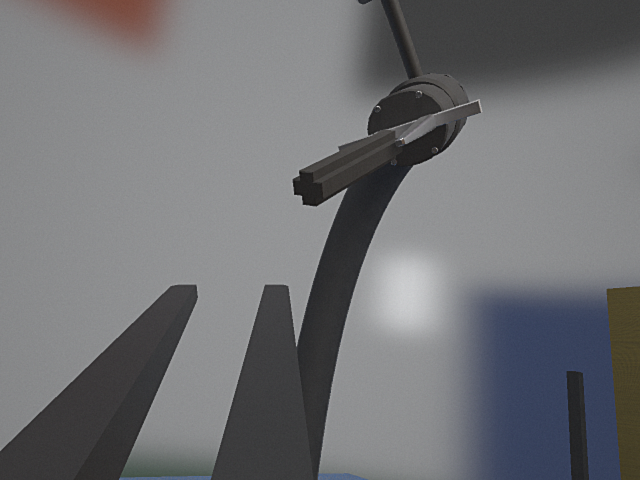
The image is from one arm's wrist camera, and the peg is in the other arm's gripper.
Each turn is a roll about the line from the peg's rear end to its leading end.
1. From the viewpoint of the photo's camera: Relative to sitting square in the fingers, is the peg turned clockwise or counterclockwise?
clockwise
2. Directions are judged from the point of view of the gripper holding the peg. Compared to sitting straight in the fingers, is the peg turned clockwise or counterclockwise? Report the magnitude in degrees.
counterclockwise, 17°
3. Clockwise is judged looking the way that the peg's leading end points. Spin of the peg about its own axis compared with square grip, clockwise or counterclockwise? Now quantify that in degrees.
counterclockwise, 17°
